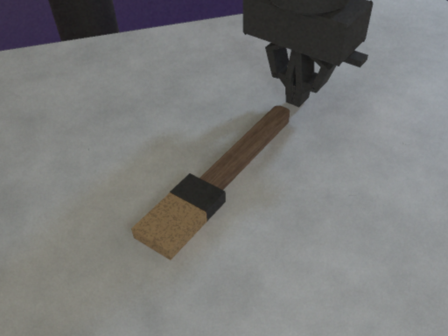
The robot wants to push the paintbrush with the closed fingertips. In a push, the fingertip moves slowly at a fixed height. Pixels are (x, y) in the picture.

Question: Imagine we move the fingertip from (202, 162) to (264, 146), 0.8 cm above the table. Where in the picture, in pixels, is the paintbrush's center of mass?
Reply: (215, 180)

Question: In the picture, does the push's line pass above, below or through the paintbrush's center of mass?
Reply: Above it

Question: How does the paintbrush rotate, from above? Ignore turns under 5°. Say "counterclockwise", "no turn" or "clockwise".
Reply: clockwise
